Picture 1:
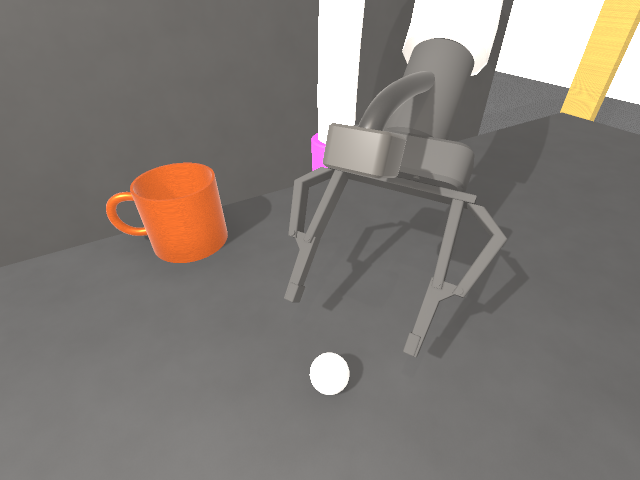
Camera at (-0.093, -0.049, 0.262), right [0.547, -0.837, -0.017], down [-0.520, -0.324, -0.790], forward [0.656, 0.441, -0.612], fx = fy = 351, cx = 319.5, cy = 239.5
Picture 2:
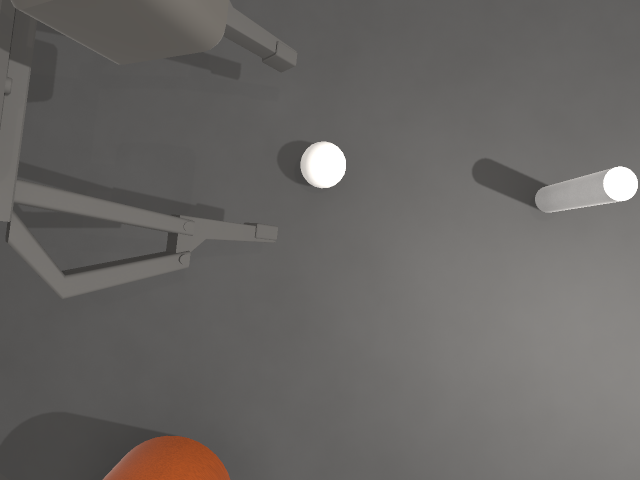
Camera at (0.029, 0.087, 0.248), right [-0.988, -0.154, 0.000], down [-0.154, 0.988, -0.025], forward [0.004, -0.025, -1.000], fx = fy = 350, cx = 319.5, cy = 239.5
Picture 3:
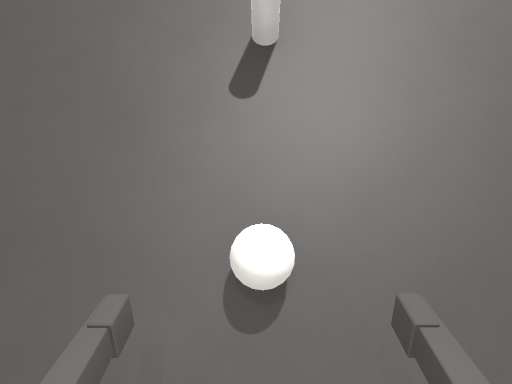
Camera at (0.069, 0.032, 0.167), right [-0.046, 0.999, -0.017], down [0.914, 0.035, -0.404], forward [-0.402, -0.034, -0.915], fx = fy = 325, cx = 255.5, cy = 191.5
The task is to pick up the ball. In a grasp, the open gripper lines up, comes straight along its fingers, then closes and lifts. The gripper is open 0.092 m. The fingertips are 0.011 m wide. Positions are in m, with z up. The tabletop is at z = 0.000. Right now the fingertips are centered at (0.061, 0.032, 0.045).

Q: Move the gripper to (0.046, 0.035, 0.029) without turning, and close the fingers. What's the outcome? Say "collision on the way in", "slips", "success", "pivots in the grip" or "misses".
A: misses
